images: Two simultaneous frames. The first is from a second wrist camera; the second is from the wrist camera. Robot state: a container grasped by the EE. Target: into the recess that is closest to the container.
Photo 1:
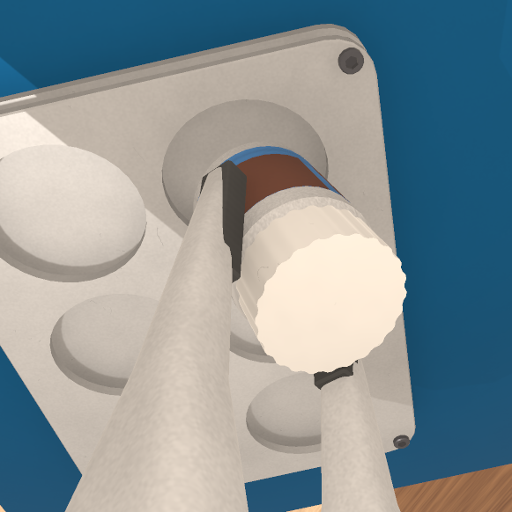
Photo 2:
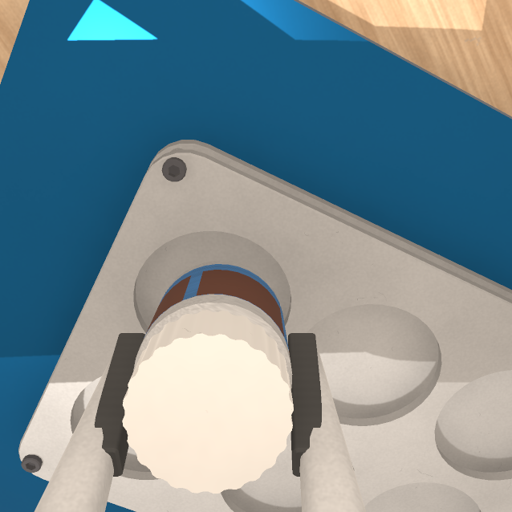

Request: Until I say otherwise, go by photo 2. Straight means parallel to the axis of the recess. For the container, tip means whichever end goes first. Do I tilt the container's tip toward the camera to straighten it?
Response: Yes.
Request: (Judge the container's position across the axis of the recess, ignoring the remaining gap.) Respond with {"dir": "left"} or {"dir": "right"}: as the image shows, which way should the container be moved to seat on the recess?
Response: {"dir": "left"}
